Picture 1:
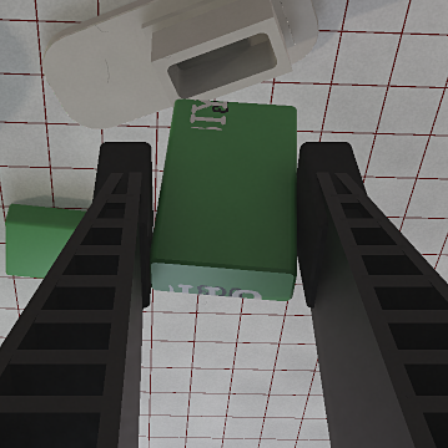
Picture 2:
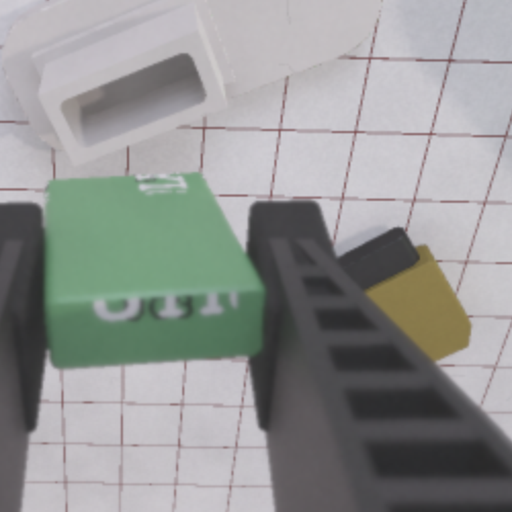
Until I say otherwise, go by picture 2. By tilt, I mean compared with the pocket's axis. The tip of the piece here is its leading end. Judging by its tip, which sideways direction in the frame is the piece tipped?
Left

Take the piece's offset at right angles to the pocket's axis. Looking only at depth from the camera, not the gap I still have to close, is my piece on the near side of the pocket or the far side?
It's on the far side.

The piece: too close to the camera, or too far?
Too far

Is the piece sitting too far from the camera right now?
Yes

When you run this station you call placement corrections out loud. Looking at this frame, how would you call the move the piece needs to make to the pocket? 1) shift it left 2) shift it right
2

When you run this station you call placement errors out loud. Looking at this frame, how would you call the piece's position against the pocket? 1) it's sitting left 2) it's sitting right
1

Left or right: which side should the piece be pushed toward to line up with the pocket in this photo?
right

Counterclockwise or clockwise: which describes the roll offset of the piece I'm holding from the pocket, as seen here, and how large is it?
Clockwise, 22°.

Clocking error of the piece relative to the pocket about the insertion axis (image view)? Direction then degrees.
CW 22 deg

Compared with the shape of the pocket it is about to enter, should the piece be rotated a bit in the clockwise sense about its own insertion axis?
No

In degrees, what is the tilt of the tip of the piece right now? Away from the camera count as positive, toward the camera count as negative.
+10°
